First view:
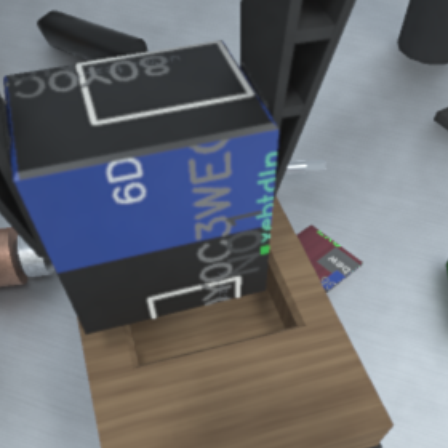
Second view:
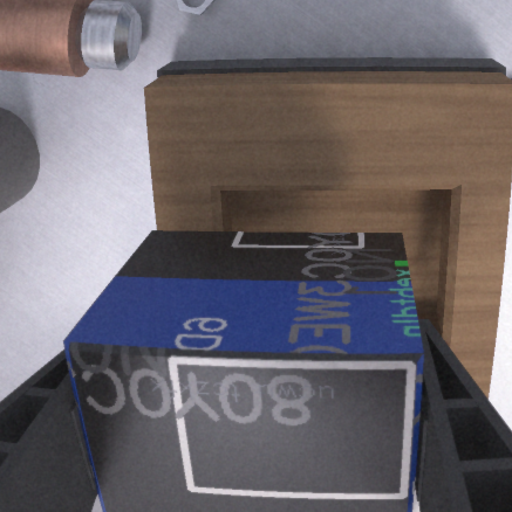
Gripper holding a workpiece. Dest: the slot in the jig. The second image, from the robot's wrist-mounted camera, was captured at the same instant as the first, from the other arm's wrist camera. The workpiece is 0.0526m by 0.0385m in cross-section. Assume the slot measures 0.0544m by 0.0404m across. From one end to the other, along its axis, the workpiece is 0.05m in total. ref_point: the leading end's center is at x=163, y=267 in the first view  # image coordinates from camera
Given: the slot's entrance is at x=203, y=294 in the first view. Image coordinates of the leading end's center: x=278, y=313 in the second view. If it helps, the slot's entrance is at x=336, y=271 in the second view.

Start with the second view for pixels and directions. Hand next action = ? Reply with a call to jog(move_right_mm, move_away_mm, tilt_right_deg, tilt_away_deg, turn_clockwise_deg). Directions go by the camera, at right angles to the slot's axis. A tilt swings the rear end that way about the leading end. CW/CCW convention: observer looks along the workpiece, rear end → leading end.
jog(12.4, -2.2, 2, 2, 0)
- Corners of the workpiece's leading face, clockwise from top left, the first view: x=72, y=244, x=225, y=211, x=261, y=291, x=89, y=333
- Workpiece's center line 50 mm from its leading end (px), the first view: x=132, y=99
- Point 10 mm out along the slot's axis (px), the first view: x=203, y=275
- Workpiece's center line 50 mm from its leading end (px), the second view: x=243, y=458
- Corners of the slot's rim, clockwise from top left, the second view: x=219, y=193, x=452, y=192, x=443, y=340, x=230, y=341
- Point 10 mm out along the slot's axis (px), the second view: x=336, y=291
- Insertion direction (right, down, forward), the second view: [0.01, -0.31, 0.95]
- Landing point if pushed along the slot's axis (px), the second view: x=284, y=275
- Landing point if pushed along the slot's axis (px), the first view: x=169, y=304
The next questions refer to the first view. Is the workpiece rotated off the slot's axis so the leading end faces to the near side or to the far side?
Near side
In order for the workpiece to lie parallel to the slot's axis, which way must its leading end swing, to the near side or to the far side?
Far side
